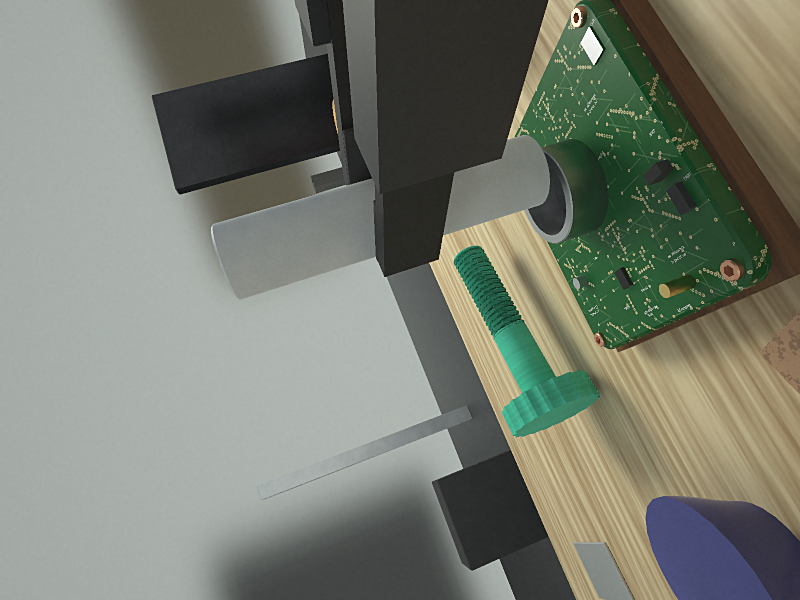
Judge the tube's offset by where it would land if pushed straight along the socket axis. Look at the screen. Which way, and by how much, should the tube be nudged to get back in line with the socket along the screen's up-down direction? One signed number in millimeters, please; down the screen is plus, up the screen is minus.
+10.7 mm
